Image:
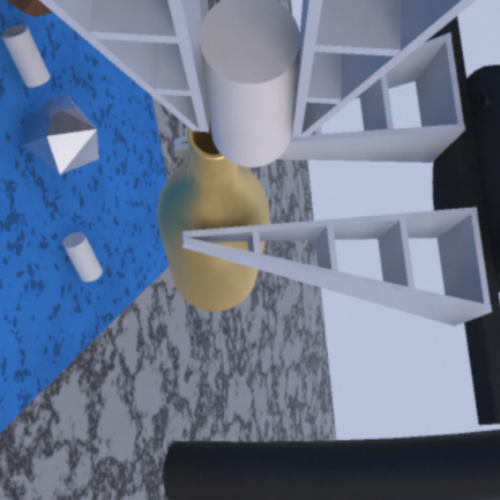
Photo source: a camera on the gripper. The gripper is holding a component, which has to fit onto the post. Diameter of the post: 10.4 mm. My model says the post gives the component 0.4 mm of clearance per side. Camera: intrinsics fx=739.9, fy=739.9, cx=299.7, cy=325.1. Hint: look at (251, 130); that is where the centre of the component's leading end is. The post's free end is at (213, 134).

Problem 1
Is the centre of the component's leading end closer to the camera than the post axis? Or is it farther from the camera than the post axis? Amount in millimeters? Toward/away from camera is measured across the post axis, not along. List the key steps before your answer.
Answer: Leading end at (251, 130), post at (213, 134)
Gap along the axis ≈ 7.5 mm
Pushed straight on, it lands at (249, 145)
Its miss has a component of 8.4 px closer to the camera
Scale that way ≈ 4.71 px/mm
Offset = 8.4 / 4.71 = 1.8 mm
So: Closer, 1.8 mm
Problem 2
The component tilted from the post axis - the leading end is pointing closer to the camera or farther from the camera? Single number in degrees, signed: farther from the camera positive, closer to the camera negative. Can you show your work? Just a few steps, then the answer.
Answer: Leading end at (251, 130)
30 mm back along its center line: (250, 40)
If it were straight, that would be at (261, 50)
The difference has a component of 9.1 px farther from the camera
At about 6.1 px/mm, that's 9.1 / 6.1 = 1.5 mm
Its back end leans asin(1.5 / 30) = 3° that way, so its leading end points closer to the camera
So: -3
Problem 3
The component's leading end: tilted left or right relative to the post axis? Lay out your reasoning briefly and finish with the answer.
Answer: Leading end at (251, 130)
30 mm back along its center line: (250, 40)
If it were straight, that would be at (261, 50)
The difference has a component of 11.5 px left
At about 6.59 px/mm, that's 11.5 / 6.59 = 1.7 mm
Its back end leans asin(1.7 / 30) = 3° that way, so its leading end points right
So: Right
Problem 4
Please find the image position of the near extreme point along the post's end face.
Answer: (212, 159)
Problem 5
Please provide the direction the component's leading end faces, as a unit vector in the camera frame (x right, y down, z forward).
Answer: [-0.06, 0.20, 0.98]
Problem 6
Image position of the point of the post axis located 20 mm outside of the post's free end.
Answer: (213, 88)
